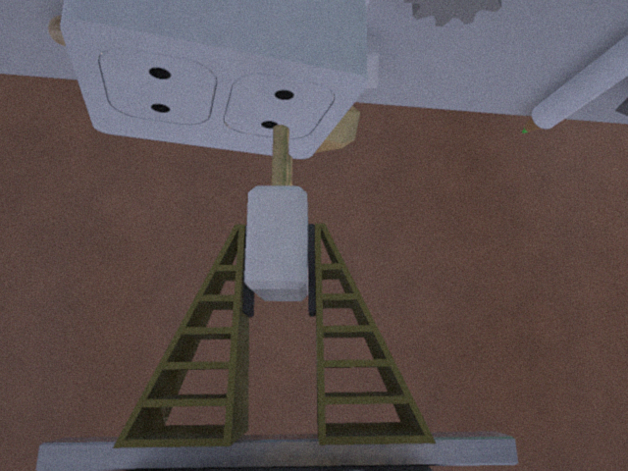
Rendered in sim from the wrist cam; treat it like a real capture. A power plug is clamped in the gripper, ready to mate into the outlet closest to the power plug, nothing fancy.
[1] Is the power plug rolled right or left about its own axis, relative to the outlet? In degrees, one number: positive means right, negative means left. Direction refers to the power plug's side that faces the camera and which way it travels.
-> -18

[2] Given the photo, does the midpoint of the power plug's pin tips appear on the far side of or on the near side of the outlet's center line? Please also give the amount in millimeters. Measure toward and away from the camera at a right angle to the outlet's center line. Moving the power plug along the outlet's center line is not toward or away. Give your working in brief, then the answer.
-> Tip at (283, 142), outlet at (276, 110)
Gap along the axis ≈ 11.9 mm
Pushed straight in, it lands at (284, 105)
Its miss has a component of 5.8 px to the near side
Scale that way ≈ 1.68 px/mm
Offset = 5.8 / 1.68 = 3.5 mm
So: Near side, 3.5 mm

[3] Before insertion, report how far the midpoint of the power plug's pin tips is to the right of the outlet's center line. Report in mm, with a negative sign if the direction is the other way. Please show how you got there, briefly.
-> Tip at (283, 142), outlet at (276, 110)
Gap along the axis ≈ 11.9 mm
Pushed straight in, it lands at (284, 105)
Its miss has a component of 7.7 px right
Scale that way ≈ 3.35 px/mm
Offset = 7.7 / 3.35 = 2.3 mm
So: 2.3
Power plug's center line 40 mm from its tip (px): (280, 280)
